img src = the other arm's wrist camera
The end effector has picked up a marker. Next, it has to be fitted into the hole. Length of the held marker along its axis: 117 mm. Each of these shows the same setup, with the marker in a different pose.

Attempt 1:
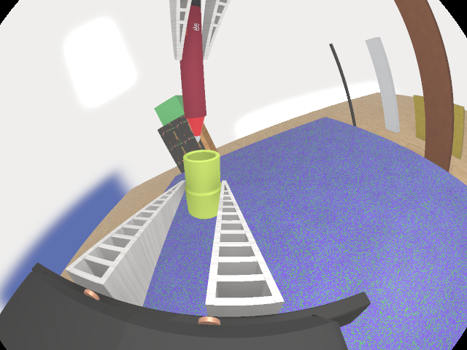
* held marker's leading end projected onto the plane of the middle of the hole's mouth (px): (198, 153)

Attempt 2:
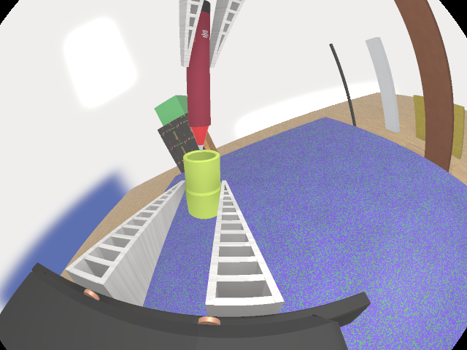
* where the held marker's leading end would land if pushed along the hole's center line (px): (201, 155)

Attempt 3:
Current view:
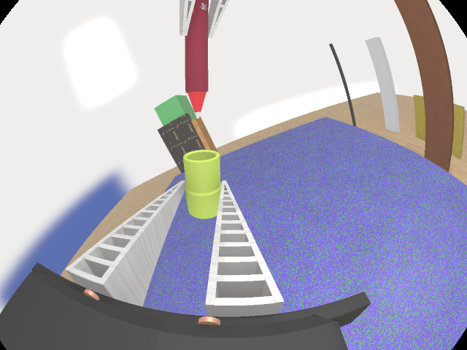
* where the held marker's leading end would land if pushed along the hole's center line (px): (199, 154)

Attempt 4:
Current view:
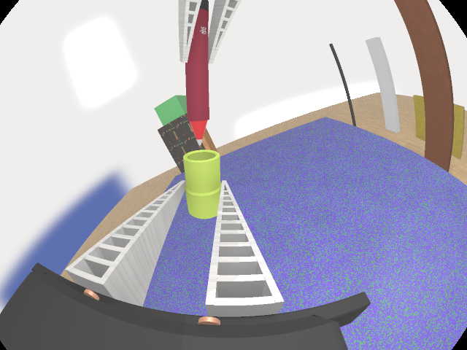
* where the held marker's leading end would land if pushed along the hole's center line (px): (200, 154)

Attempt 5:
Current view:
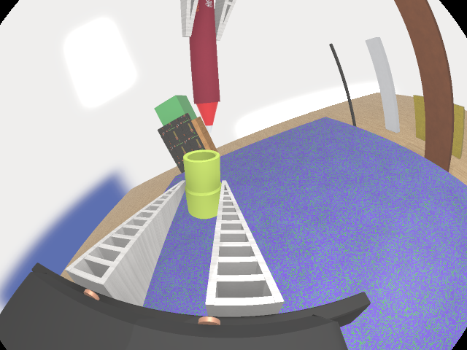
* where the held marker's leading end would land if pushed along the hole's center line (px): (210, 161)

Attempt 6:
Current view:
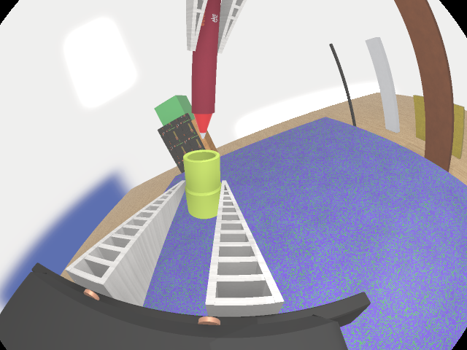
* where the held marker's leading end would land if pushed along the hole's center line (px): (203, 155)

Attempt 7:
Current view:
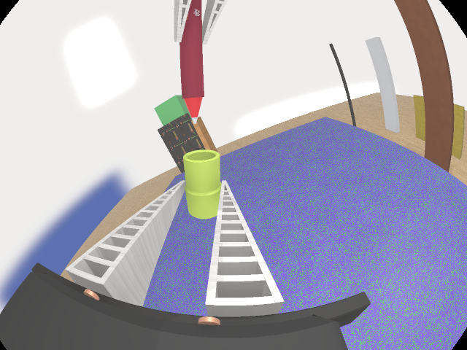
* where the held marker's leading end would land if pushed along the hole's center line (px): (196, 153)

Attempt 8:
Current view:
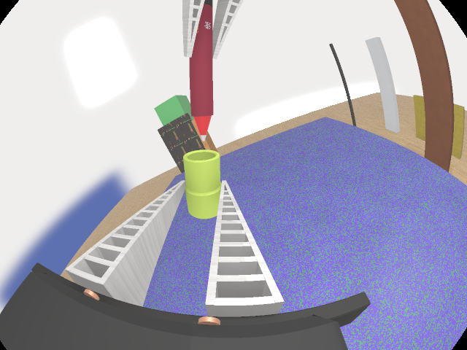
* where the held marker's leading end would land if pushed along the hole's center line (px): (204, 154)
